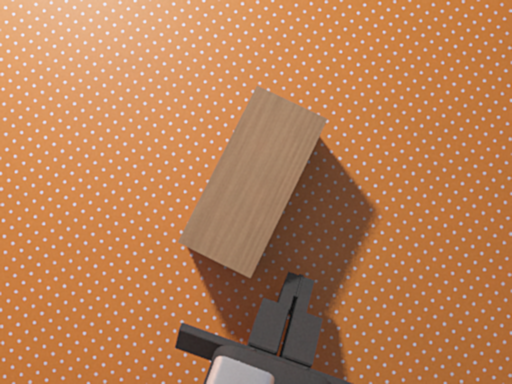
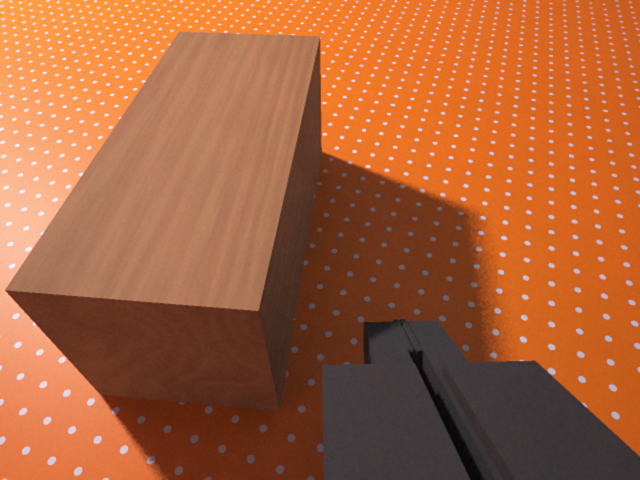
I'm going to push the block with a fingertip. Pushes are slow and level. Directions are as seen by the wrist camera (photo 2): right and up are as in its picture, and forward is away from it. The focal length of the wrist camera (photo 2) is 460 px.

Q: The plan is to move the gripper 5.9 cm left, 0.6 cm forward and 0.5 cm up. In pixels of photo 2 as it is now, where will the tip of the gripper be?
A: (185, 336)

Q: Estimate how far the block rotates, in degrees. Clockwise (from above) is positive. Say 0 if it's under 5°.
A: 26
